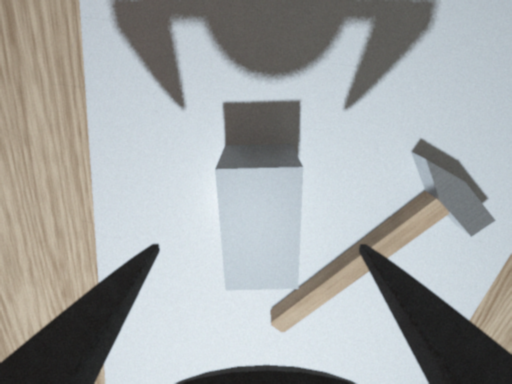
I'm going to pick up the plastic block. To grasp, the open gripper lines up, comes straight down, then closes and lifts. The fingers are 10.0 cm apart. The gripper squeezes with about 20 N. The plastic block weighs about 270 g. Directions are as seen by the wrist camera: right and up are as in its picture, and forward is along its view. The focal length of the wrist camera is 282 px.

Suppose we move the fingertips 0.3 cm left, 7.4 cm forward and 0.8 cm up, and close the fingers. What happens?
It's held firmly, and lifts cleanly.

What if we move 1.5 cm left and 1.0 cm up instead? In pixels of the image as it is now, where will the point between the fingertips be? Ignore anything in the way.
(230, 226)

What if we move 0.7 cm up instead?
(259, 233)

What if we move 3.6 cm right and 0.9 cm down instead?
(331, 264)

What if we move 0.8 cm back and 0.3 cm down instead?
(259, 257)

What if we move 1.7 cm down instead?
(259, 281)

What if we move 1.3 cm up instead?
(259, 221)

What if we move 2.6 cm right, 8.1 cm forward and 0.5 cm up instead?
(291, 221)

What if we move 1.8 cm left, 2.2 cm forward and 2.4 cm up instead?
(228, 199)
